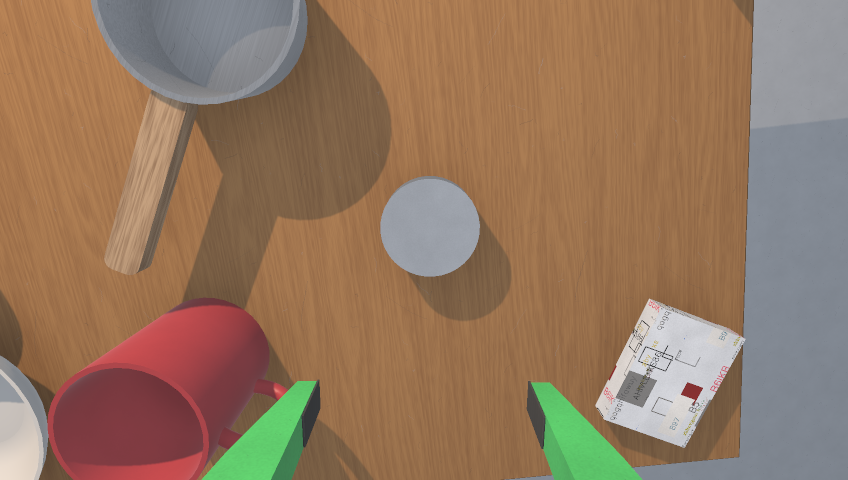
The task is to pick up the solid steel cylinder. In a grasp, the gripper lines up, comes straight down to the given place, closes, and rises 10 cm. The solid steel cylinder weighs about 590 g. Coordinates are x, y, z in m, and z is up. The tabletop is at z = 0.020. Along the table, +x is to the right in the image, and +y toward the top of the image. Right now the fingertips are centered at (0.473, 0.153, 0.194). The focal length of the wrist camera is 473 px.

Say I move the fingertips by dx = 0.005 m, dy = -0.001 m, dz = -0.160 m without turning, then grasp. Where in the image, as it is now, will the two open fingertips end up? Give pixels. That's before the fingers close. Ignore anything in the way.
(378, 271) and (484, 271)

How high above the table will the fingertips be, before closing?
0.014 m

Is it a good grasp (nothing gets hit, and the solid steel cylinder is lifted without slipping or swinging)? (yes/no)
no
